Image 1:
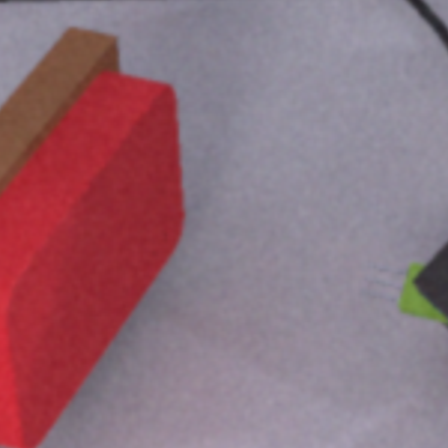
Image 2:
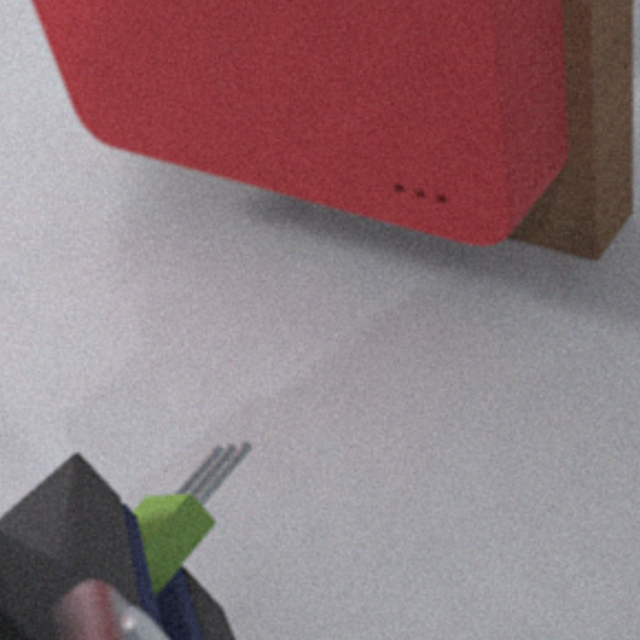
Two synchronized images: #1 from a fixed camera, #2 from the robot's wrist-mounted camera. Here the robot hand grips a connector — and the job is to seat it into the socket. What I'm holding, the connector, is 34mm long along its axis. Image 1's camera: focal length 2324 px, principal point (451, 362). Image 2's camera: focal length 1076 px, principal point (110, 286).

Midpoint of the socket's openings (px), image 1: (161, 243)
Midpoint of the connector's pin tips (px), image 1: (364, 277)
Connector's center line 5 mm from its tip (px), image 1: (390, 283)
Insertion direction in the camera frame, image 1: [-0.95, -0.22, 0.23]
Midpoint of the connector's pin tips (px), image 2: (233, 446)
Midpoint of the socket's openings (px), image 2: (420, 194)
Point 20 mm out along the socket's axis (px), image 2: (315, 313)
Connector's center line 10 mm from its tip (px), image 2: (165, 525)
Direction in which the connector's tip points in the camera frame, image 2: [0.65, -0.63, 0.42]
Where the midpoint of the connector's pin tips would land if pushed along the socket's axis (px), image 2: (445, 200)
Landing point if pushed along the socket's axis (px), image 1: (168, 233)

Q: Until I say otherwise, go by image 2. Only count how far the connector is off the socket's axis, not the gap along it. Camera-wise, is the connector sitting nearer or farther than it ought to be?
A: nearer

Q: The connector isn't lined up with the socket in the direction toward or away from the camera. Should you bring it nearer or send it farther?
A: Farther

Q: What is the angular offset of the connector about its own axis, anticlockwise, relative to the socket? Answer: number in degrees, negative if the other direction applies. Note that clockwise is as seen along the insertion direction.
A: 35.4

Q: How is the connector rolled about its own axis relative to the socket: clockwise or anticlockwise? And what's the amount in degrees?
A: Anticlockwise, 35.4 deg

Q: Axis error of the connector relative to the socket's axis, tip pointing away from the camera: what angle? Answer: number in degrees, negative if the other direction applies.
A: 0.0
